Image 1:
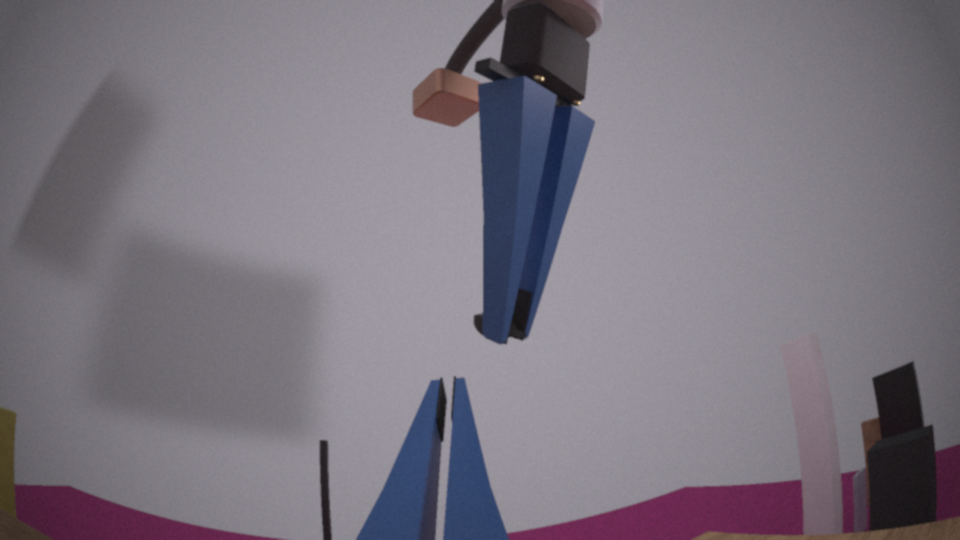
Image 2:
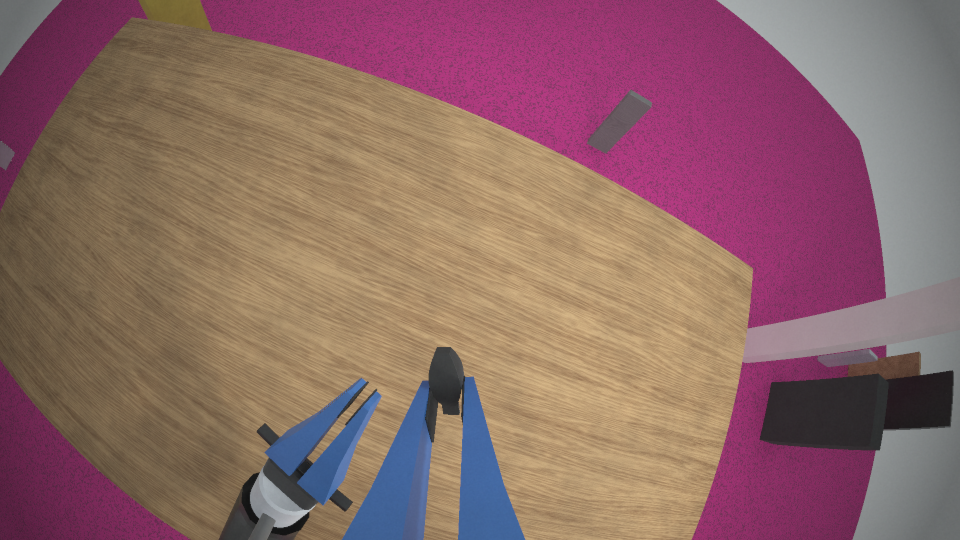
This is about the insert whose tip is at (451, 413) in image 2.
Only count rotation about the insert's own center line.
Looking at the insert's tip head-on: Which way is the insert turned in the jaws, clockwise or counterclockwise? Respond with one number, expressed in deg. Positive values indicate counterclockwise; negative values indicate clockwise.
6

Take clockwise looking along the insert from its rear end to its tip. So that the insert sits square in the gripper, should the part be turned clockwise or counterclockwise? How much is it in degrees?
Counterclockwise, 6 degrees
